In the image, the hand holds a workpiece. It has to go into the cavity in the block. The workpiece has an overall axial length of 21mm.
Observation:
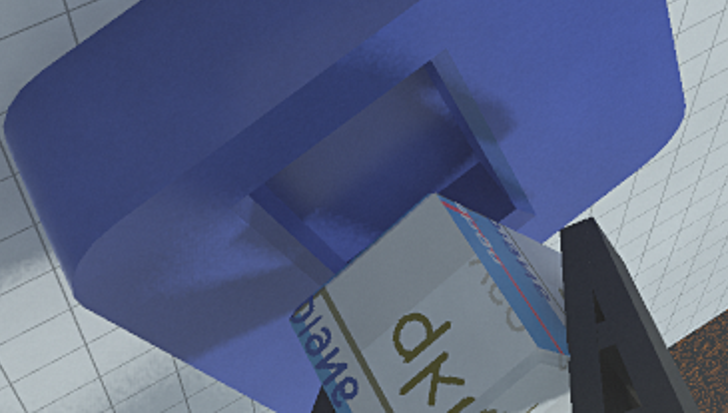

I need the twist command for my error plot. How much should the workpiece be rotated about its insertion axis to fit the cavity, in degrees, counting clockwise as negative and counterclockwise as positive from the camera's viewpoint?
-14°
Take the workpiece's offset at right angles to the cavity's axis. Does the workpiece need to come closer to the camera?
No.
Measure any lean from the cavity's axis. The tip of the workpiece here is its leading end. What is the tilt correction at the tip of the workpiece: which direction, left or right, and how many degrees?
Left, 2°
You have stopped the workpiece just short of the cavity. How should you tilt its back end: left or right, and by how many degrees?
Right, 2°
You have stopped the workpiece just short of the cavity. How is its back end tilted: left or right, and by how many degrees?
Left, 2°
